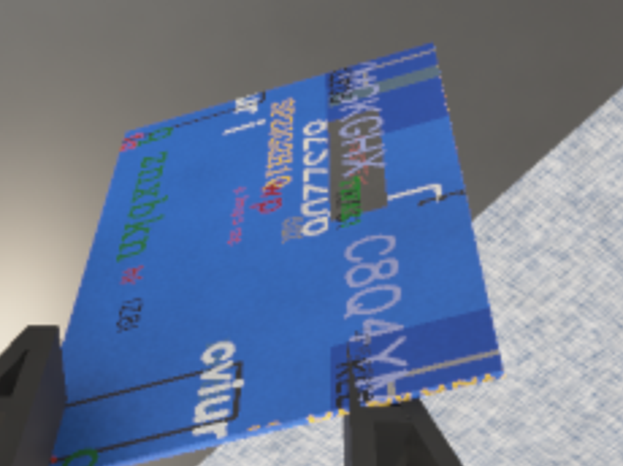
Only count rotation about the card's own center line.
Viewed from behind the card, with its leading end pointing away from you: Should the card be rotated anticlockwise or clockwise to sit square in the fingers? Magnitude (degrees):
Clockwise, 19°

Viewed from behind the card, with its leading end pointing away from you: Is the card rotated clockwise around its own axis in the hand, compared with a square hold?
No

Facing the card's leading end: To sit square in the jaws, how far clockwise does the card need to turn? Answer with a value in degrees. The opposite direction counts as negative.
-19

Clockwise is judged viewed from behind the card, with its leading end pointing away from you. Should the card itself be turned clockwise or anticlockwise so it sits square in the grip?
Clockwise
